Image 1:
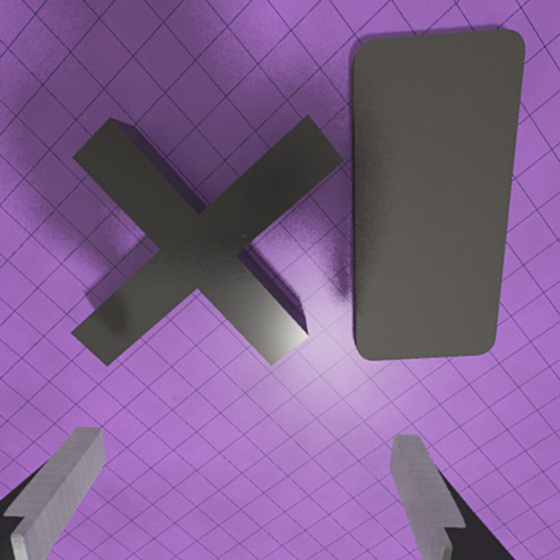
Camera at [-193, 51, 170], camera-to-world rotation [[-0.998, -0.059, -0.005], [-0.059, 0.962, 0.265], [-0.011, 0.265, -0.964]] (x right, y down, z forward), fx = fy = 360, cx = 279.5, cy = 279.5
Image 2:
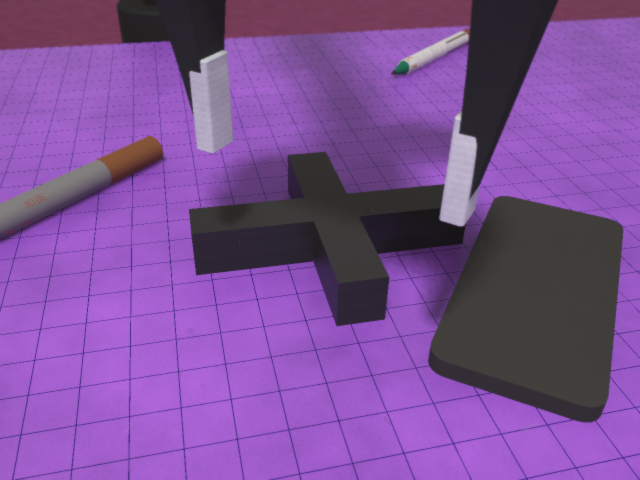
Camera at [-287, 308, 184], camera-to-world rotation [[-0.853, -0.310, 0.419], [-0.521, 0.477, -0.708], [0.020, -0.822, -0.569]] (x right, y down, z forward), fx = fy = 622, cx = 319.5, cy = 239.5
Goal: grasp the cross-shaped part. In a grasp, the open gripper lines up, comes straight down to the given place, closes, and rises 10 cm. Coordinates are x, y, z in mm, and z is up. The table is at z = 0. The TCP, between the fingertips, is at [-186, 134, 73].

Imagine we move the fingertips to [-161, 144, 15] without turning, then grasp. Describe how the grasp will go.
The fingers miss it, and close on air.

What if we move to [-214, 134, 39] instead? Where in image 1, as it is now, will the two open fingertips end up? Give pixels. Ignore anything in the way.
[210, 391] and [434, 396]

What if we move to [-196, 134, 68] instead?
[141, 435] and [415, 442]

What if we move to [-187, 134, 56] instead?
[129, 412] and [380, 418]
